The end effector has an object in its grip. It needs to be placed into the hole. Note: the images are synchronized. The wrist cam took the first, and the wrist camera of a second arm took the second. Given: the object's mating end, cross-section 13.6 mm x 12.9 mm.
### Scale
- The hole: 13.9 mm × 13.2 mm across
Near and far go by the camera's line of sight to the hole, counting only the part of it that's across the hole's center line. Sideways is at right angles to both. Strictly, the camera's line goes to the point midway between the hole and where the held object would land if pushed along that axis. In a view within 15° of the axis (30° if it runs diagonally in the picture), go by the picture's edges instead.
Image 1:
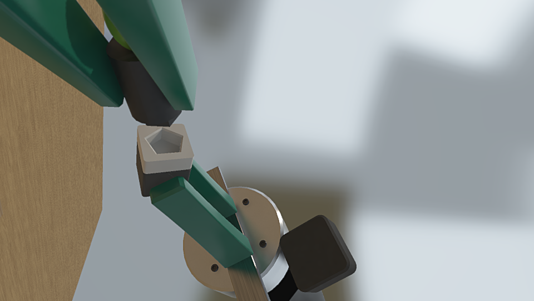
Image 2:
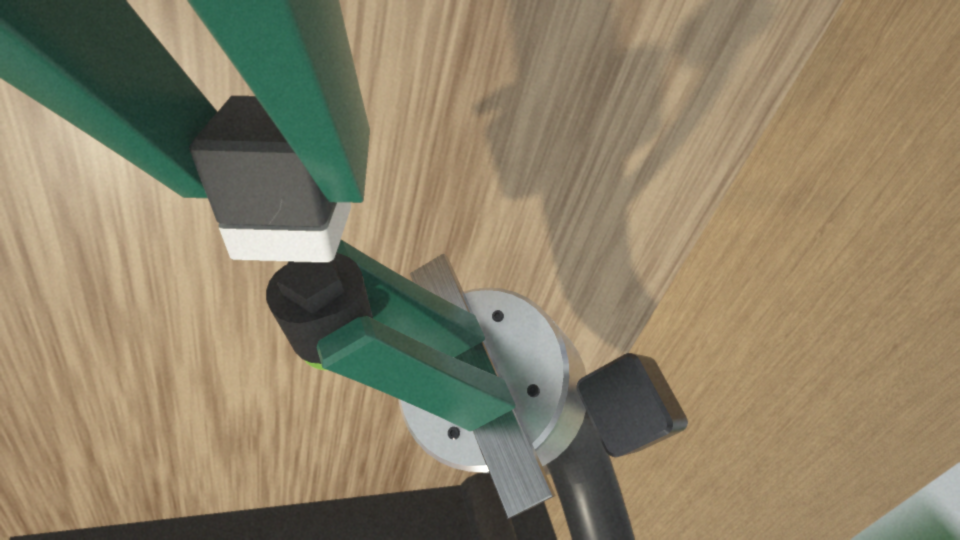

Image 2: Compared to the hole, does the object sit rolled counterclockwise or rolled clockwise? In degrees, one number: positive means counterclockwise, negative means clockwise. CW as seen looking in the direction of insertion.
-24
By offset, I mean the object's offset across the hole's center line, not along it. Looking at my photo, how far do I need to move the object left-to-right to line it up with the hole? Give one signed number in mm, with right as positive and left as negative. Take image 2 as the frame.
-0.8 mm
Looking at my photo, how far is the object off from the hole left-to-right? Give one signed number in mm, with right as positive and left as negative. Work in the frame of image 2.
+0.8 mm
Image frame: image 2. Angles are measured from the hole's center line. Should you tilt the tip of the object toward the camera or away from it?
away
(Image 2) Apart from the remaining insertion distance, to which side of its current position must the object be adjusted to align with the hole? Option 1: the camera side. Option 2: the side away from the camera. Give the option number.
1
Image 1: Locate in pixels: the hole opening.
(165, 141)
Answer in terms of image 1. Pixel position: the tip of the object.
(162, 115)
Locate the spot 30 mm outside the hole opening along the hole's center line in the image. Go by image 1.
(173, 78)
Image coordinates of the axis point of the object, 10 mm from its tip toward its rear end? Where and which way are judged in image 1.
(155, 94)
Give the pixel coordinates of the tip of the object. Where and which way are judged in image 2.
(309, 272)
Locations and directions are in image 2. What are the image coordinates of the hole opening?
(294, 229)
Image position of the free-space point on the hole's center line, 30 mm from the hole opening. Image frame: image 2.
(320, 330)
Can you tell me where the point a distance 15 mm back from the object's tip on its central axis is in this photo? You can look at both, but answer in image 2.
(322, 304)
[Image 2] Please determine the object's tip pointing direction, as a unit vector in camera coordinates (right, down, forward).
[0.06, -0.53, -0.85]
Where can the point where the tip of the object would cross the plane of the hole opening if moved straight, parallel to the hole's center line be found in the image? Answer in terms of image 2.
(296, 223)
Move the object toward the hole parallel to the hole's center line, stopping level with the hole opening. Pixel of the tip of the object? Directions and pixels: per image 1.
(159, 141)
